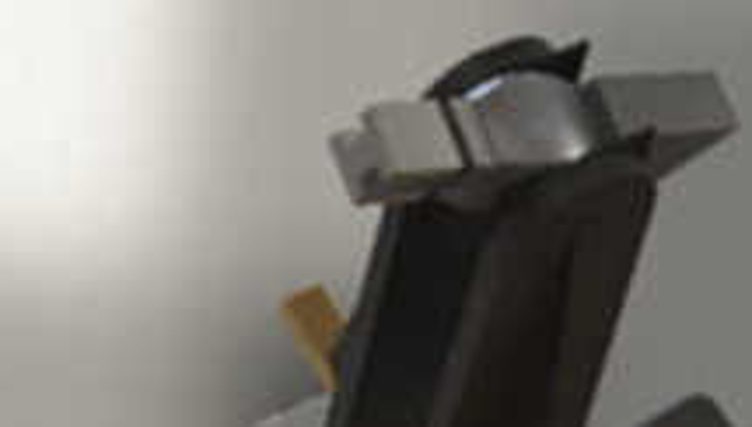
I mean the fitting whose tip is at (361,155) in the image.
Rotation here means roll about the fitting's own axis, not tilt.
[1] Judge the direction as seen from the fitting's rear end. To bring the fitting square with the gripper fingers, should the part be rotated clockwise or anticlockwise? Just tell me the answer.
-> Clockwise
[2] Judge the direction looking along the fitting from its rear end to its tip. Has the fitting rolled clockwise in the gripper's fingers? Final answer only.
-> No
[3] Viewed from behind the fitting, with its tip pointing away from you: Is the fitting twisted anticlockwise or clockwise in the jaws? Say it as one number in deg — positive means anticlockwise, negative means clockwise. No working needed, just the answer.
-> 15.4
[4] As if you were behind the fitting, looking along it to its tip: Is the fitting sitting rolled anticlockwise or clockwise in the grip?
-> Anticlockwise
